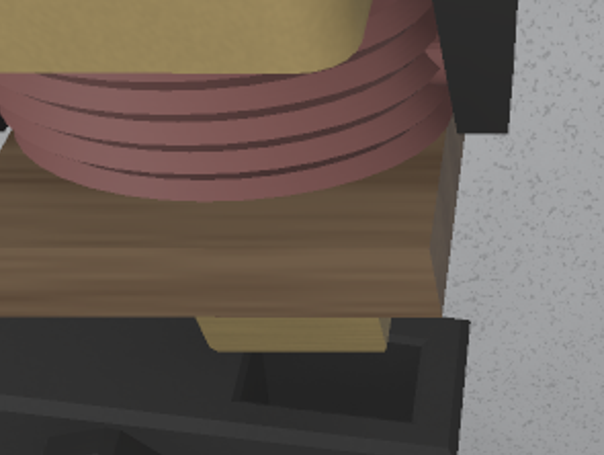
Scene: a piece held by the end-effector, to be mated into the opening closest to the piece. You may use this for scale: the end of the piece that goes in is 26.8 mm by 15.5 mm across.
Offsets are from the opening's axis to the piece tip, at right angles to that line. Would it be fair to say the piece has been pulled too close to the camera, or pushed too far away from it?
pushed
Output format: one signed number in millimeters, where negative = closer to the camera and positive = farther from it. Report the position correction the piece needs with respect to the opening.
-2.2
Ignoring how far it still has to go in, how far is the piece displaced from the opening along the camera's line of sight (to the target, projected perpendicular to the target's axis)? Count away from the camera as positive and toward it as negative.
+2.2 mm
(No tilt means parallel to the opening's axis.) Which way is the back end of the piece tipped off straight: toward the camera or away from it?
The back end is tipped away from the camera.
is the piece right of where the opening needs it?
no
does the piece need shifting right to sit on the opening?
yes
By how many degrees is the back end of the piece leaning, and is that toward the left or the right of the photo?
11°, toward the left.
